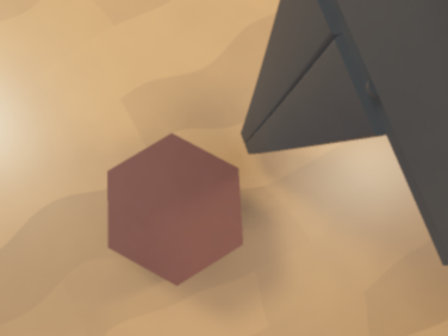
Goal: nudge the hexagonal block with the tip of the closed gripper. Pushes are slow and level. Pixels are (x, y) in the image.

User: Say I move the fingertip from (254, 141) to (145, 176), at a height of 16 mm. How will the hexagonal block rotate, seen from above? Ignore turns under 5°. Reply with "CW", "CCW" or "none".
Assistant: CCW
